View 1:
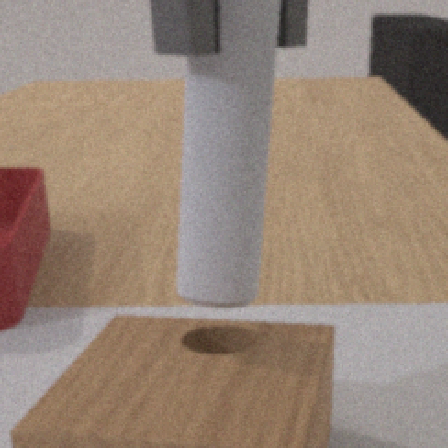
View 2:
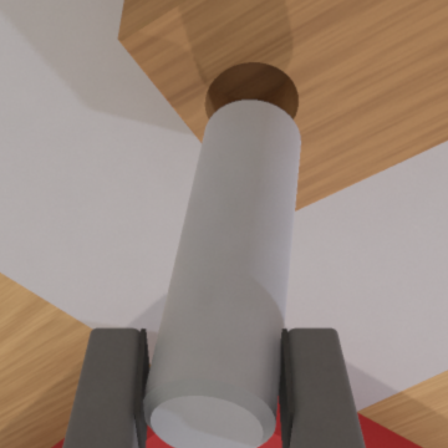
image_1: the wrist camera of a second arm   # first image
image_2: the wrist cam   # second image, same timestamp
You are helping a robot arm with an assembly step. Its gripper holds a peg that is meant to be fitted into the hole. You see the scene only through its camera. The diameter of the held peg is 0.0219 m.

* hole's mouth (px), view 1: [221, 339]
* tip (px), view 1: [217, 300]
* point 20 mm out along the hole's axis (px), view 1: [219, 268]
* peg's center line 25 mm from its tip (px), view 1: [222, 205]
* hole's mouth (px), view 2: [251, 104]
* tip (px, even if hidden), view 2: [252, 136]
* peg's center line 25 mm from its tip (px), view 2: [241, 210]
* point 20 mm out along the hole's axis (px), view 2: [254, 156]
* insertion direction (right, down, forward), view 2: [0.00, -0.74, 0.67]
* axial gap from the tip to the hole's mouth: 11.0 mm
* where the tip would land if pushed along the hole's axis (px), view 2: [251, 108]
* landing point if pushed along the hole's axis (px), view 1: [218, 338]
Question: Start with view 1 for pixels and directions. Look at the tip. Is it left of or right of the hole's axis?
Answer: left
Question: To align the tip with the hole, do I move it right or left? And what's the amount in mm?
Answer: 0.8 mm right
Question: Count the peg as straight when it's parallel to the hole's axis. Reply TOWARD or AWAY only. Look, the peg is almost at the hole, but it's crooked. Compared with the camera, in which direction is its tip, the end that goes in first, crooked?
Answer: TOWARD
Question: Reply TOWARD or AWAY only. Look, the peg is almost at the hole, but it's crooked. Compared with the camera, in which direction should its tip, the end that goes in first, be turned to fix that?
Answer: AWAY
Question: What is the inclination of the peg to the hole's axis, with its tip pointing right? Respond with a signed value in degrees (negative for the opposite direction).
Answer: -5
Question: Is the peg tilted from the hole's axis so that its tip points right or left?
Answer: left
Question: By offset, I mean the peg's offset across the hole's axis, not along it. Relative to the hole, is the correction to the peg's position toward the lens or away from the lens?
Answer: Toward the lens
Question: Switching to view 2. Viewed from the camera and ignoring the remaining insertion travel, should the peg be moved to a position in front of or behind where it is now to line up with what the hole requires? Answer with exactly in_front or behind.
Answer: in_front
